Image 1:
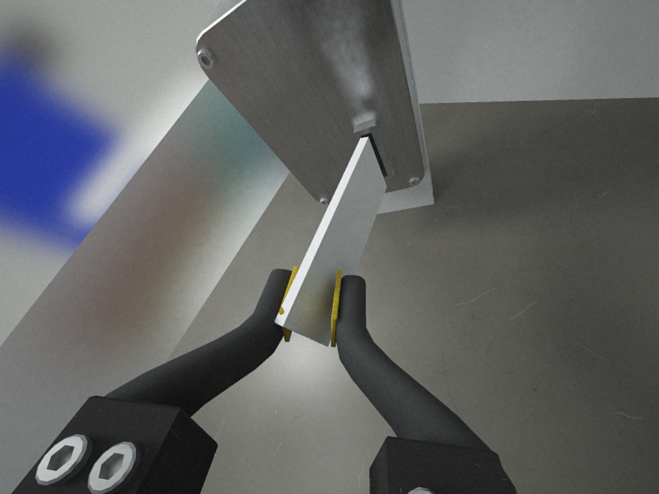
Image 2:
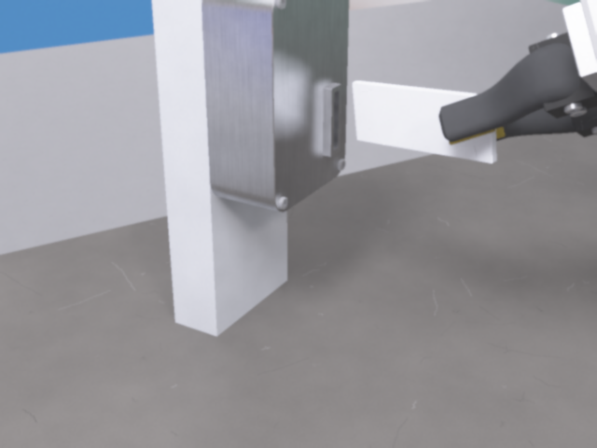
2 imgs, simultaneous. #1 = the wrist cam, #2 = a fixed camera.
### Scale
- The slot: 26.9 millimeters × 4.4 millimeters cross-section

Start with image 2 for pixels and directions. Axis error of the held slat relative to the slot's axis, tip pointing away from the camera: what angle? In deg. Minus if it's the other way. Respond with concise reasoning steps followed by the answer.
If it were straight, the held slat would be seen about 65° from end-on
It's seen about 48° from end-on
Its rear end leans 65 - 48 = 17° nearer to the camera, so its tip points further from the camera
Final answer: +17
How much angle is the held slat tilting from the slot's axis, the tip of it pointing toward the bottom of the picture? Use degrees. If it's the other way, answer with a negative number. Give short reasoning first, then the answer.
Tip at (357, 110)
30 mm back along its center line: (410, 118)
If it were straight, that would be at (420, 121)
The difference has a component of 1.4 px toward the top of the picture
At about 2.42 px/mm, that's 1.4 / 2.42 = 0.6 mm
Its rear end leans asin(0.6 / 30) = 1° that way, so its tip points toward the bottom of the picture
Final answer: +1
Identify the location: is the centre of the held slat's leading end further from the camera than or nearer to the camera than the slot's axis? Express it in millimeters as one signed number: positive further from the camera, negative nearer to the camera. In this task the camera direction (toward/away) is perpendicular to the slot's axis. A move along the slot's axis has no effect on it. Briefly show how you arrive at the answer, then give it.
Image 2: tip at (357, 110), slot at (336, 120)
Image 1: tip at (375, 164), slot at (375, 158)
Let g be the gap along the axis, d the offset away from image 2's camera, and s the offset downward in image 2
s ≈ -6.0 mm
In image 2 it looks 8.2 mm out along the axis: 0.89 g + 0.45 d = 8.2
In image 1 it looks -0.2 mm across the axis (right is positive): 1.0 d - 0.05 s = -0.2
Solving: g = 9.5 mm, d = -0.5 mm
Final answer: -0.5
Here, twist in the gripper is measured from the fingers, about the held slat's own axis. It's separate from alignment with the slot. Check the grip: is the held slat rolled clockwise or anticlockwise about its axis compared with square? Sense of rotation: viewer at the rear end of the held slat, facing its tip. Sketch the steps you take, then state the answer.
Across its tip, its midline runs from (354, 81) to (359, 138)
Square in the fingers, that would run from (363, 81) to (350, 139)
So it's rolled about 25° anticlockwise
Final answer: anticlockwise
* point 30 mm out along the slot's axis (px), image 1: (375, 215)
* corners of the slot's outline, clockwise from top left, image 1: (360, 136), (371, 132), (388, 176), (379, 178)
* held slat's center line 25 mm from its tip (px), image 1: (354, 213)
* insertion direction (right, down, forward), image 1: [0.09, -0.91, 0.41]
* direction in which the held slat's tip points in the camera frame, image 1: [0.37, -0.85, 0.38]
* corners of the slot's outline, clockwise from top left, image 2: (334, 92), (339, 90), (337, 147), (333, 150)
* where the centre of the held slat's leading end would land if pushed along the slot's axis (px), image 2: (338, 107)
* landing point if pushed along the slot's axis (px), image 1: (375, 147)
